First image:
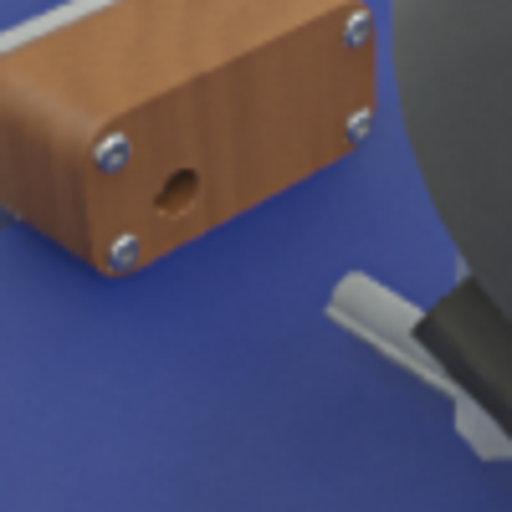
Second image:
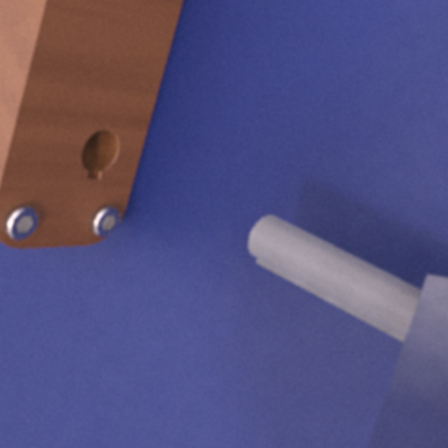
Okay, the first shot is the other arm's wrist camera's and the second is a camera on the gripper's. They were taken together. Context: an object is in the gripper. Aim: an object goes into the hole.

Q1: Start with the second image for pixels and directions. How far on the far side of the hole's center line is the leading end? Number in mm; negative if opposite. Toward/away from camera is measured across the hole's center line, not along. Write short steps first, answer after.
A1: The second image: leading end at [262, 234], hole at [100, 151]
The first image: leading end at [347, 294], hole at [180, 193]
Let g be the gap along the axis, d the offset away from the second image's camera, and s the offset downward in the second image
s ≈ 1.0 mm
In the second image it looks 29.3 mm out along the axis: 0.72 g + 0.7 d = 29.3
In the first image it looks 0.1 mm across the axis (down is positive): 0.86 d + 0.51 s = 0.1
Solving: g = 41.2 mm, d = -0.5 mm
Answer: -0.5
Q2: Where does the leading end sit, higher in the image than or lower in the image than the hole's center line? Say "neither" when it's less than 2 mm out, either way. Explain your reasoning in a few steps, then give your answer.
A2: Leading end at [262, 234], hole at [100, 151]
Gap along the axis ≈ 41.3 mm
Pushed straight in, it lands at [96, 155]
Its miss has a component of 5.3 px down in the image
Scale that way ≈ 5.32 px/mm
Offset = 5.3 / 5.32 = 1.0 mm
Answer: neither
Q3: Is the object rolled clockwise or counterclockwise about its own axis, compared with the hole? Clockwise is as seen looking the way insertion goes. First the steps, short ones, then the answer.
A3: Across its leading end, its midline runs from [258, 257] to [265, 211]
Matched to the hole, that would run from [254, 258] to [270, 210]
So it's rolled about 16° counterclockwise
Answer: Counterclockwise
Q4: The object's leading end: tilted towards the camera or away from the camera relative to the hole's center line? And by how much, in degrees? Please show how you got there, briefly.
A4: If it were straight, the object would be seen about 56° from end-on
It's seen about 57° from end-on
Its rear end leans 57 - 56 = 1° away from the camera, so its leading end points towards the camera
Answer: 1° towards
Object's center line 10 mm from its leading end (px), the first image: [391, 322]
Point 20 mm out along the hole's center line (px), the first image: [260, 240]
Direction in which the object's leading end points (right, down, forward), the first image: [-0.65, -0.47, 0.60]
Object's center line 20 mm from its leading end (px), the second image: [354, 282]
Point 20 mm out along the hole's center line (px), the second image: [176, 187]
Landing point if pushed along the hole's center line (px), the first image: [176, 191]
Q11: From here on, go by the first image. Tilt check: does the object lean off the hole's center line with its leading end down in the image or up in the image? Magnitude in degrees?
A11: 1° up
